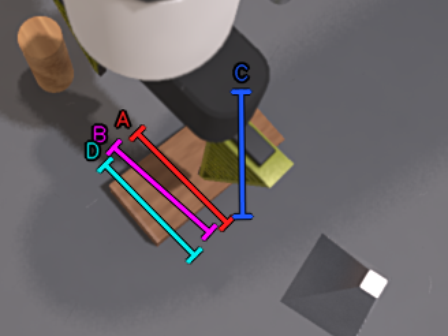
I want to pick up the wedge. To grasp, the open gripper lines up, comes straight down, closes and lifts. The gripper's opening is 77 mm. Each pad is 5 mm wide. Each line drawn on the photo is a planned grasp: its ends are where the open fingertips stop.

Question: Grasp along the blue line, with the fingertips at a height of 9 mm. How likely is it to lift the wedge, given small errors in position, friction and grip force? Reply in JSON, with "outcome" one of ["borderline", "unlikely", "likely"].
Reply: {"outcome": "unlikely"}
